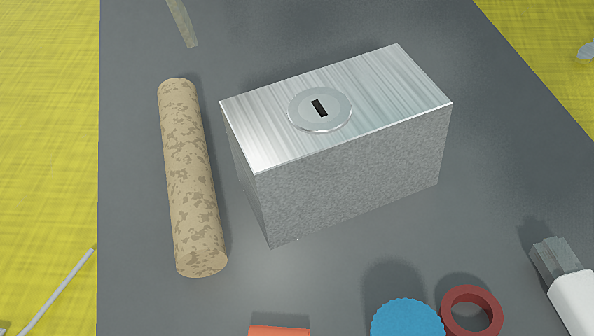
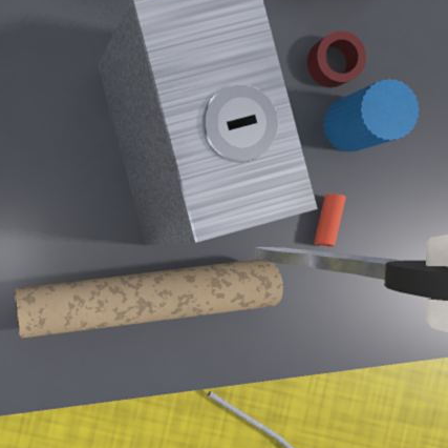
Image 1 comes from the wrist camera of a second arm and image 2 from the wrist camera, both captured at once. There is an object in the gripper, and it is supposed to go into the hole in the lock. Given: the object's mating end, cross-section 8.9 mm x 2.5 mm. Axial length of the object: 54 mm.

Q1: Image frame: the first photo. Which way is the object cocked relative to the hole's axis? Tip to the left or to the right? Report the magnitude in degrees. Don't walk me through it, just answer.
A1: Right, 6°

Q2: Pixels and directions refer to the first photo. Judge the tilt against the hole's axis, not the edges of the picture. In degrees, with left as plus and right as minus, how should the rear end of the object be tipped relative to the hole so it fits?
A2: -6°

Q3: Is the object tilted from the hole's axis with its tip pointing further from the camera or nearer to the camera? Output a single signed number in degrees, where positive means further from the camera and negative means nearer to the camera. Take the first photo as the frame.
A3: 9

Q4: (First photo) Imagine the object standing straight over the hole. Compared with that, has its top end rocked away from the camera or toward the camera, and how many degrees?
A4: Toward the camera, 9 degrees.

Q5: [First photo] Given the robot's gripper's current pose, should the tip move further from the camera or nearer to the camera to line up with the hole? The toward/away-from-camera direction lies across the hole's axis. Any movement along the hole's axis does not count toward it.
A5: Nearer

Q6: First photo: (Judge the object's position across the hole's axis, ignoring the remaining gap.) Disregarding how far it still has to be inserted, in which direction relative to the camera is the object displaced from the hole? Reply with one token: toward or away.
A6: away

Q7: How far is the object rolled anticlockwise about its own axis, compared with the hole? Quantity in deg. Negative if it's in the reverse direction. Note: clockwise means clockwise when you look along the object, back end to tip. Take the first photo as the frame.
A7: -15

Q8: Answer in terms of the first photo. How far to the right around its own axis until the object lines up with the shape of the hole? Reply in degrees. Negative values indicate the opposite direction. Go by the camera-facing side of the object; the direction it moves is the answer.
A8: 15

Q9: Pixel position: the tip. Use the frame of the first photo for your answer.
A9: (193, 44)

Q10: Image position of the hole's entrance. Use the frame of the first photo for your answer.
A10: (319, 108)

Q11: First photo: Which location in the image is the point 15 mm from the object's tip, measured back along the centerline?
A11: (178, 8)

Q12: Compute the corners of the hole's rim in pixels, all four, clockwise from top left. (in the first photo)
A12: (310, 101), (317, 99), (328, 115), (321, 117)

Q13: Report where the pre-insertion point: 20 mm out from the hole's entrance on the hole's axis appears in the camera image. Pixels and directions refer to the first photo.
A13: (316, 62)

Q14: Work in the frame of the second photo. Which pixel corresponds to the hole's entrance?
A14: (241, 122)

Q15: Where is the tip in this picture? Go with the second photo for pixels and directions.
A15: (259, 252)

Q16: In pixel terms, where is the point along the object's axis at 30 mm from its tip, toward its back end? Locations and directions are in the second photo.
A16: (388, 268)

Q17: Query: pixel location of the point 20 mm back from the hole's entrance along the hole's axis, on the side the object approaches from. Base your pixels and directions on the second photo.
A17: (285, 98)

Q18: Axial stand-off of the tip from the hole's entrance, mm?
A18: 26.2 mm

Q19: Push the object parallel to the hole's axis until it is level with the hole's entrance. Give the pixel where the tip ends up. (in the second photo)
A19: (207, 252)

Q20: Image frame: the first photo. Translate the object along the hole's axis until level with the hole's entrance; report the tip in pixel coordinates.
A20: (209, 103)

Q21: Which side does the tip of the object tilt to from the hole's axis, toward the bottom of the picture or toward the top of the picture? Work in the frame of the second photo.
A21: Up

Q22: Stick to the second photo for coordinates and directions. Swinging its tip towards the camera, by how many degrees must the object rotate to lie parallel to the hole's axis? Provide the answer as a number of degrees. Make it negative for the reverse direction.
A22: -7
